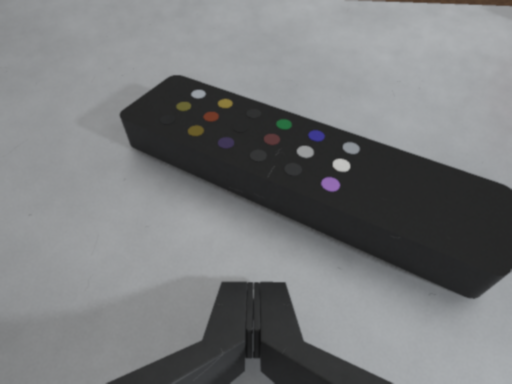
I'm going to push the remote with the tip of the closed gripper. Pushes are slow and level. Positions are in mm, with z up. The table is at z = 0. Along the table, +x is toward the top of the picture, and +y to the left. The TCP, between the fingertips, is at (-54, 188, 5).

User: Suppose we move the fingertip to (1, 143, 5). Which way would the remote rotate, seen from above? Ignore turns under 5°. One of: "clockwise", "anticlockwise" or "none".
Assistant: anticlockwise

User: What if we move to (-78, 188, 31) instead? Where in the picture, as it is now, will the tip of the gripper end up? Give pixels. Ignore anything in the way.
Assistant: (253, 343)
